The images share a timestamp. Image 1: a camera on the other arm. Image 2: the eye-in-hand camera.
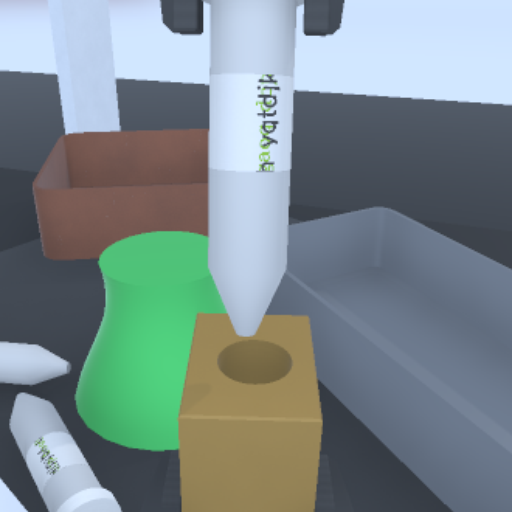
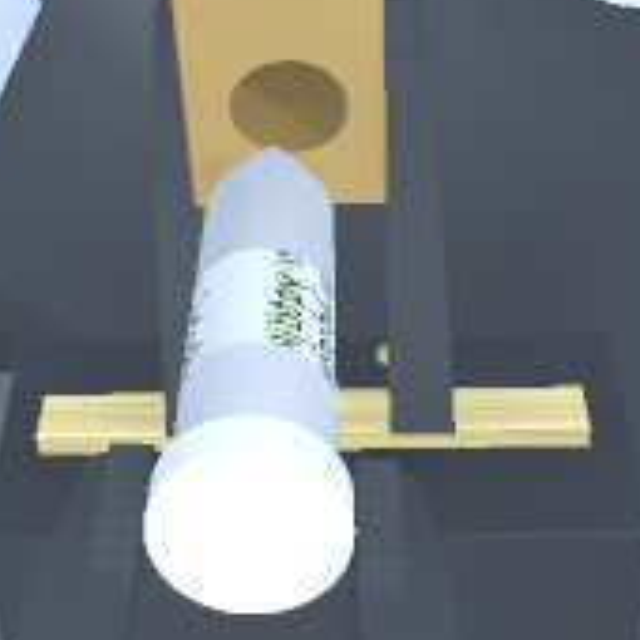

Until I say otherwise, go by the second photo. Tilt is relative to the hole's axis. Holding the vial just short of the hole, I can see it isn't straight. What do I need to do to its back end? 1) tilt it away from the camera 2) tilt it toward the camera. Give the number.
1
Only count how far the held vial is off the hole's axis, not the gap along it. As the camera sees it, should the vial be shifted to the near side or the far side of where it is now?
the near side
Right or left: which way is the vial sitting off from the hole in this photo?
left
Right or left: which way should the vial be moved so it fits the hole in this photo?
right
